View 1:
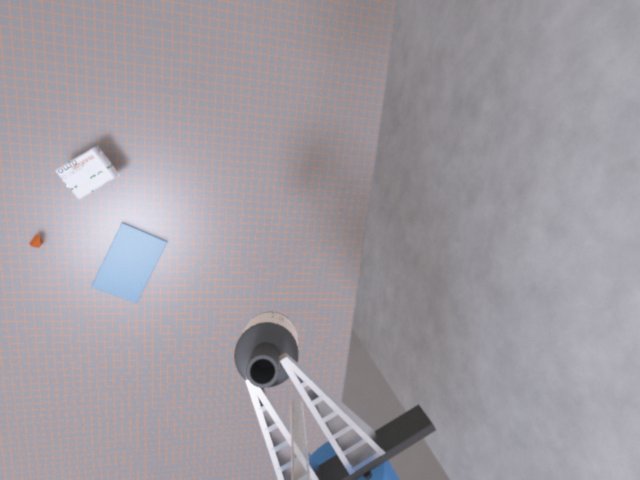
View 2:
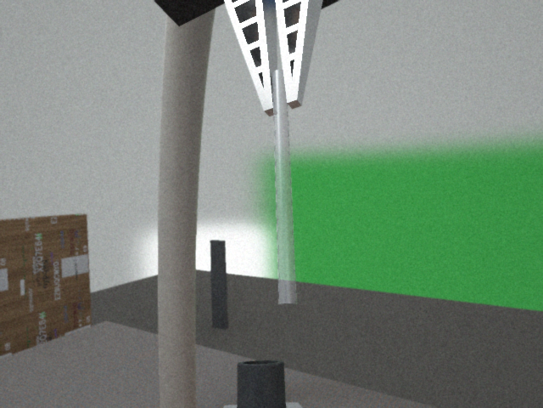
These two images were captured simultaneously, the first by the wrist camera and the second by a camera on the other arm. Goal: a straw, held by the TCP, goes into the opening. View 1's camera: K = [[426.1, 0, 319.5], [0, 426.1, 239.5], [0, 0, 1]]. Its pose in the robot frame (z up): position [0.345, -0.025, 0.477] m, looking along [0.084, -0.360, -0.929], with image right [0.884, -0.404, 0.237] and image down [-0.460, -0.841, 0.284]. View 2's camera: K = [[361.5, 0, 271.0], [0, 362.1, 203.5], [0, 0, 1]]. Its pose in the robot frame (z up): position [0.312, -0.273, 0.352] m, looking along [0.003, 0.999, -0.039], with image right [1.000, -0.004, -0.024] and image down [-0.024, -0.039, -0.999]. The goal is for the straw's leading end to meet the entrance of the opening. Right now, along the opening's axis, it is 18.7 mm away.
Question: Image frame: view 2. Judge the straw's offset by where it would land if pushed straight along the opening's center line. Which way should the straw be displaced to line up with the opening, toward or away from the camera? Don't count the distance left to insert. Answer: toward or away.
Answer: away
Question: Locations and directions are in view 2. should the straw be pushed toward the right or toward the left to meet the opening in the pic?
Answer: toward the left
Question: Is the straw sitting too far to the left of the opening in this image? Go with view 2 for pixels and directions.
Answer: No
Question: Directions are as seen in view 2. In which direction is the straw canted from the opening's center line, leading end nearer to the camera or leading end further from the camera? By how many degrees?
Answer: 0°
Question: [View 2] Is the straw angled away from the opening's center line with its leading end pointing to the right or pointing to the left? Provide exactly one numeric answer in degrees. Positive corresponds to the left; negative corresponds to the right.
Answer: 1
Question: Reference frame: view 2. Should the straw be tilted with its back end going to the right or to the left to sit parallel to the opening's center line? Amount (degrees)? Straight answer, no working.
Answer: left, 1°
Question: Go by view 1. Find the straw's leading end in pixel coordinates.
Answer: (296, 405)
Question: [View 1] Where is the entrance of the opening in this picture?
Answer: (262, 371)
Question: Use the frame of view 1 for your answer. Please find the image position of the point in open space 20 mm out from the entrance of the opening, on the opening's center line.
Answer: (259, 383)
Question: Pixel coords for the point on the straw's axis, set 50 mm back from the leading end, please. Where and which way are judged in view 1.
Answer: (299, 456)
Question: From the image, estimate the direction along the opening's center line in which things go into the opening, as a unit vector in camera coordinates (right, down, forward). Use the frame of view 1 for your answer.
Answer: [-0.07, 0.03, 1.00]
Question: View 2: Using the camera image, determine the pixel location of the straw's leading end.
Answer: (287, 303)
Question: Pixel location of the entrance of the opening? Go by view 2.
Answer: (260, 362)
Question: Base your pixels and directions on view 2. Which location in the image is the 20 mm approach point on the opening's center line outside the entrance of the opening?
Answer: (259, 304)
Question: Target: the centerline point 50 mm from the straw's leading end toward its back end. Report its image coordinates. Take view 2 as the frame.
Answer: (282, 165)
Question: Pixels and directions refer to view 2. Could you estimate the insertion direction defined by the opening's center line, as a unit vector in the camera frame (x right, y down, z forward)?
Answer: [0.03, 0.95, -0.32]
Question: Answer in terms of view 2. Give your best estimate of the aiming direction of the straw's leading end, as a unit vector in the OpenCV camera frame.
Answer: [0.02, 0.95, -0.32]
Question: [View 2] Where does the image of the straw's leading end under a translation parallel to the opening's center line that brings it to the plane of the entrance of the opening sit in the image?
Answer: (290, 366)
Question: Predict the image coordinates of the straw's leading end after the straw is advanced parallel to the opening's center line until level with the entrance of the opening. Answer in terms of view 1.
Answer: (296, 392)
